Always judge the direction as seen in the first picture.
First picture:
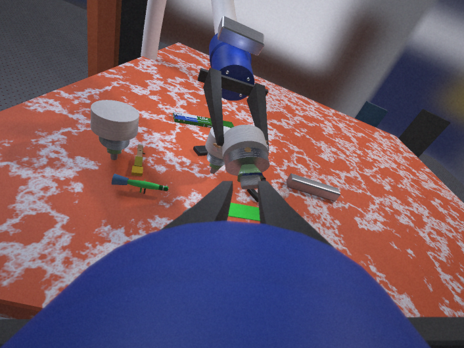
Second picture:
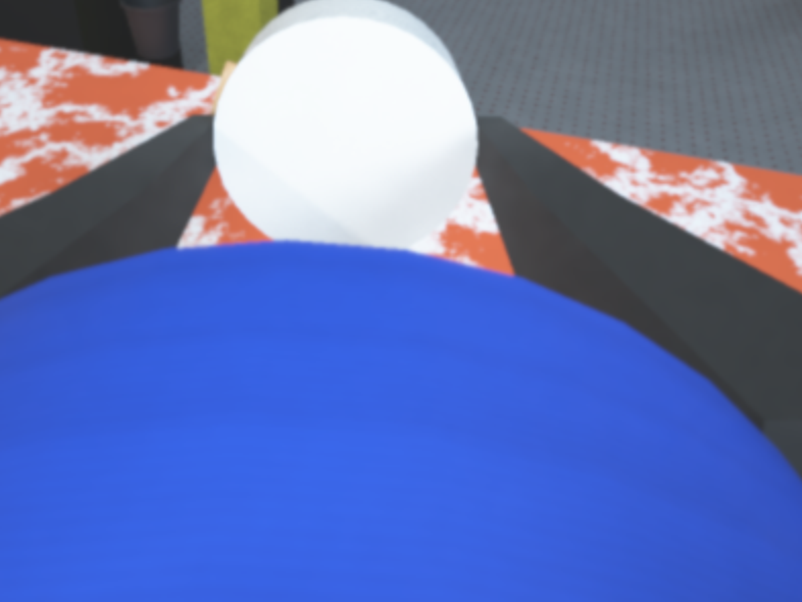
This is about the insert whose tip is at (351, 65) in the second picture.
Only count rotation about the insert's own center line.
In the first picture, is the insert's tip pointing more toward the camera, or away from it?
toward
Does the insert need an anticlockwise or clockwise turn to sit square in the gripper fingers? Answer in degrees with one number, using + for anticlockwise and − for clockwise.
-19
